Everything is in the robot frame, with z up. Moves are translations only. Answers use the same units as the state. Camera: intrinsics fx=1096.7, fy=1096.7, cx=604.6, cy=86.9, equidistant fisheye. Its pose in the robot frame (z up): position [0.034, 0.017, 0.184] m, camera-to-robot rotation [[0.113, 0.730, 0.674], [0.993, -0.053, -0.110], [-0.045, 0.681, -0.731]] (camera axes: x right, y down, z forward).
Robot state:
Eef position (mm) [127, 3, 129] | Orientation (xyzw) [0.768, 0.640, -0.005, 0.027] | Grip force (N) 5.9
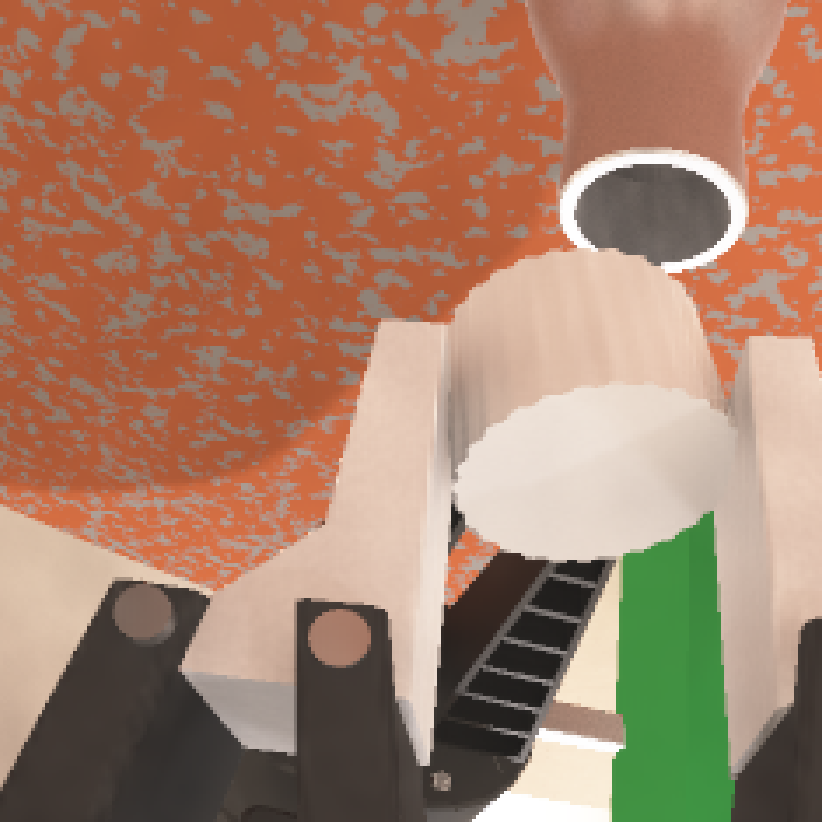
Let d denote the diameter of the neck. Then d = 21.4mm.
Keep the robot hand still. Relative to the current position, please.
[0, 0, 0]
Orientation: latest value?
[0.768, 0.640, -0.005, 0.027]
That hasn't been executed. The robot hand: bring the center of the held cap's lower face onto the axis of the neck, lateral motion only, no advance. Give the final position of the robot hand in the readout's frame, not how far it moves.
[125, 11, 129]
